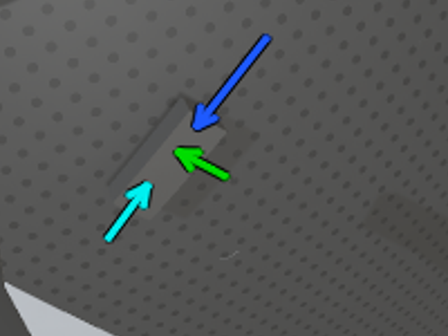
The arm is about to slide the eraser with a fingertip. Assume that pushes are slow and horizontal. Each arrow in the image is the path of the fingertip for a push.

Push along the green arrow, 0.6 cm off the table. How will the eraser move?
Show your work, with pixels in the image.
The push goes from (225, 176) to (179, 152).
In the image, it goes mostly left.
The center of mass is at (166, 160).
The push's line passes above the center of mass.
Pushing left, above the center of mass, turns it counterclockwise.
Answer: It slides, and turns counterclockwise by about 30° (seen from above).
